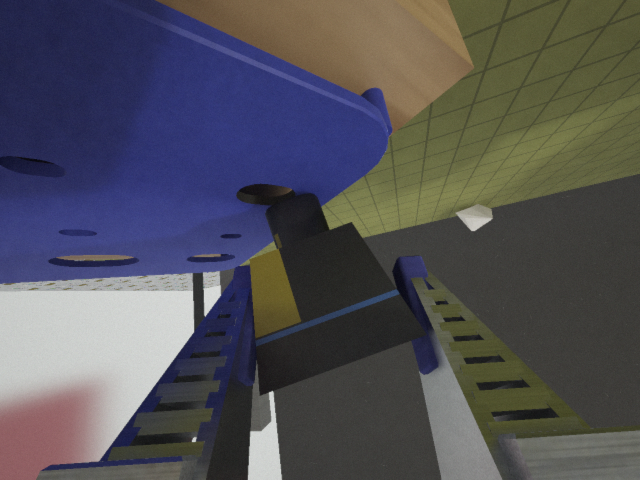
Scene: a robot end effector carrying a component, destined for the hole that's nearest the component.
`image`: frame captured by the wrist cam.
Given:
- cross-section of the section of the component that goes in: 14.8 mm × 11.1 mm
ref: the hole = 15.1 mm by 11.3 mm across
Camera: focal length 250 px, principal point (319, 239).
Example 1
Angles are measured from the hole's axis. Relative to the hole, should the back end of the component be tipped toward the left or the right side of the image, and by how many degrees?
Toward the left side, 12 degrees
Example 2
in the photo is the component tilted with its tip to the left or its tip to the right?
left
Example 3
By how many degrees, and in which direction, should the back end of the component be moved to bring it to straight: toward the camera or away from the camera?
5°, toward the camera
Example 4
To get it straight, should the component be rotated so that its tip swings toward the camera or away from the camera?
Away from the camera
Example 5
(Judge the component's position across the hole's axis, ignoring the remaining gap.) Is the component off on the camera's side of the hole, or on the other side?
the other side
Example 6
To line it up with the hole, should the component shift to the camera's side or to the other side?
the camera's side
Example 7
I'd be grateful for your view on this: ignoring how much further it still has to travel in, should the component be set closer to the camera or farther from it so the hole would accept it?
closer
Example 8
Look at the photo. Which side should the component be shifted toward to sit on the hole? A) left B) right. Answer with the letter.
A
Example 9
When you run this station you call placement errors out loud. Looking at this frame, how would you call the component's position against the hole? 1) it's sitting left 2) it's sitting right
2
